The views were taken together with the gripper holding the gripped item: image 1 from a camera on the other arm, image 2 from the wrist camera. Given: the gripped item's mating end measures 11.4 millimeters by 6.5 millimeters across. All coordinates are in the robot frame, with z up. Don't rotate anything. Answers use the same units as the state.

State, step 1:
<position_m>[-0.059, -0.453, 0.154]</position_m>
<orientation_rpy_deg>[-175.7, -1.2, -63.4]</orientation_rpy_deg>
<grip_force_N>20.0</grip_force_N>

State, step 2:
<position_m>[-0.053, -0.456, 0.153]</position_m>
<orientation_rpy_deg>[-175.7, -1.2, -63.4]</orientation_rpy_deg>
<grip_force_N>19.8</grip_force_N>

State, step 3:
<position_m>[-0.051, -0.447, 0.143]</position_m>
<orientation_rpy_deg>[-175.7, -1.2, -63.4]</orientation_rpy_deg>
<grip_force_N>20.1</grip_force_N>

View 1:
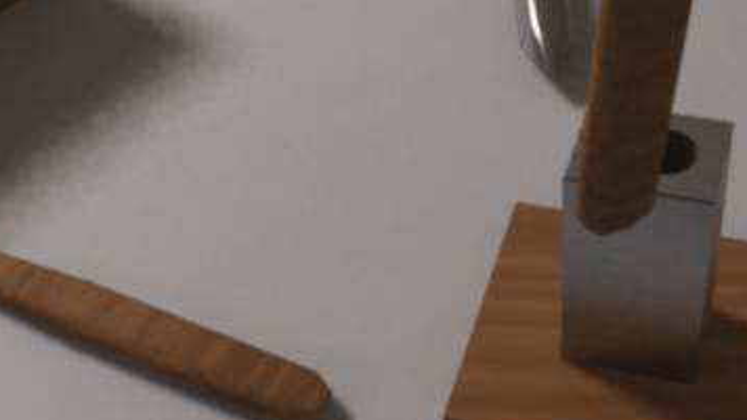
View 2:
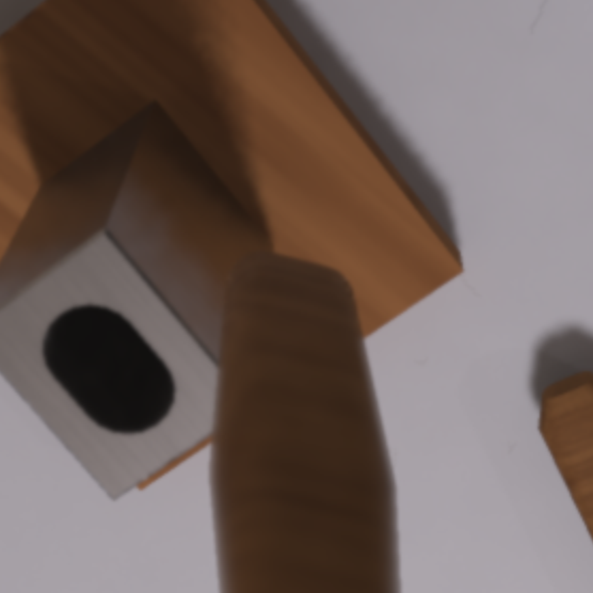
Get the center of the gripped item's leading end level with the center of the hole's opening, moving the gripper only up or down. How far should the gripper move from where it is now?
[0.000, 0.000, -0.006]

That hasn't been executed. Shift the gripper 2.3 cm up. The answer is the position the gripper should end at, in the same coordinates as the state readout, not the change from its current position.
[-0.051, -0.447, 0.166]
